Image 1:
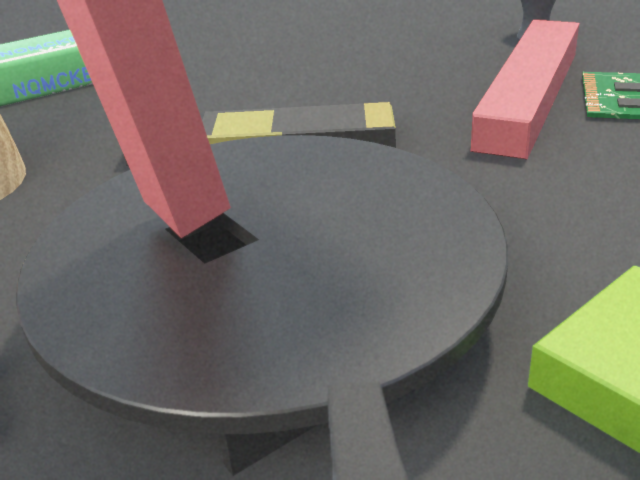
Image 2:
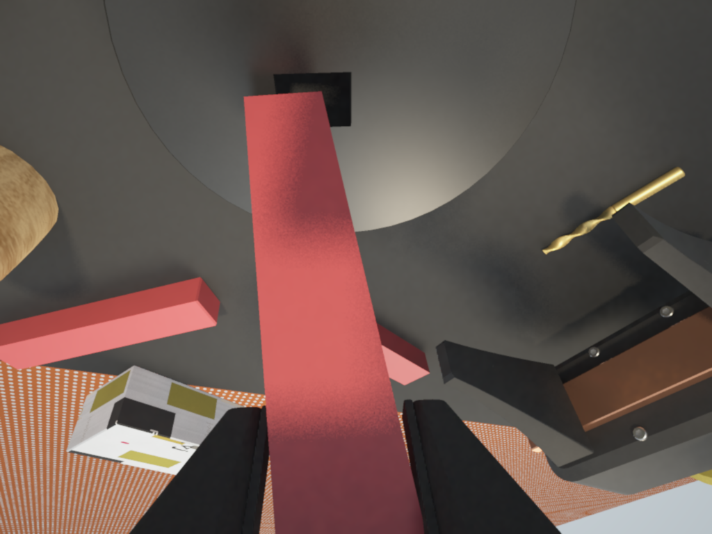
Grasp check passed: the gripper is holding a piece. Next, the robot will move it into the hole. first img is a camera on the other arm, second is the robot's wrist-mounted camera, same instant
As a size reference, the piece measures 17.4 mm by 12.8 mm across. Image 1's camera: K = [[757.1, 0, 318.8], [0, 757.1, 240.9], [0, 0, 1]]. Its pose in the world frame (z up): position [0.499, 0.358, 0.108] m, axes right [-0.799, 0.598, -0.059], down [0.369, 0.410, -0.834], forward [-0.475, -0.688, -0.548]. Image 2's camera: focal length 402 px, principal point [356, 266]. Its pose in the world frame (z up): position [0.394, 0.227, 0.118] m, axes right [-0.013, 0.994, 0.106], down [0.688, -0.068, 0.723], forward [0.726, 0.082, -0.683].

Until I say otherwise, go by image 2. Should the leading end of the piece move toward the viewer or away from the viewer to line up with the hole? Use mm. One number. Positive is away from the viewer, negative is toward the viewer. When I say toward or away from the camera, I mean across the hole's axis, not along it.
-2
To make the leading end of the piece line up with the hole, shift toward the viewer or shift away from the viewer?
Toward
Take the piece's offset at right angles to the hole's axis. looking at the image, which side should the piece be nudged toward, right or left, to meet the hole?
right
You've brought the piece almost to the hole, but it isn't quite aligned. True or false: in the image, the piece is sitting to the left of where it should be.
True
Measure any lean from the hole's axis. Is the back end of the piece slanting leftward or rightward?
It slants rightward.
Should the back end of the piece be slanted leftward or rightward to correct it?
It should be slanted leftward.
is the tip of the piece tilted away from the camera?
no
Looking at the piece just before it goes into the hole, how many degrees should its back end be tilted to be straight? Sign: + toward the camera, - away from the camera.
+11°
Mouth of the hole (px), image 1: [211, 234]
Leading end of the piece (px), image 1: [187, 206]
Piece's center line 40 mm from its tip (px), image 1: [126, 48]
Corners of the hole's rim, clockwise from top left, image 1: [164, 228], [216, 207], [259, 239], [204, 263]
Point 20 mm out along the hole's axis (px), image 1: [197, 152]
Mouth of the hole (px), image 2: [314, 101]
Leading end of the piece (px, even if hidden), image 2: [285, 116]
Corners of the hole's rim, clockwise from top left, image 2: [273, 74], [351, 71], [351, 126], [280, 129]
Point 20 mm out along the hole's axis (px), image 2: [317, 143]
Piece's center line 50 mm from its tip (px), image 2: [313, 299]
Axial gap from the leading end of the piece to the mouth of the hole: 4 mm
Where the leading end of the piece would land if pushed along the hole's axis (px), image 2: [285, 107]
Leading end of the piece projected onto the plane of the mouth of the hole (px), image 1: [190, 223]
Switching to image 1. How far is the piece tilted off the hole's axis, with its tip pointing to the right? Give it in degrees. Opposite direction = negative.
+8
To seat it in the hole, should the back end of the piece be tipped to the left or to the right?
right
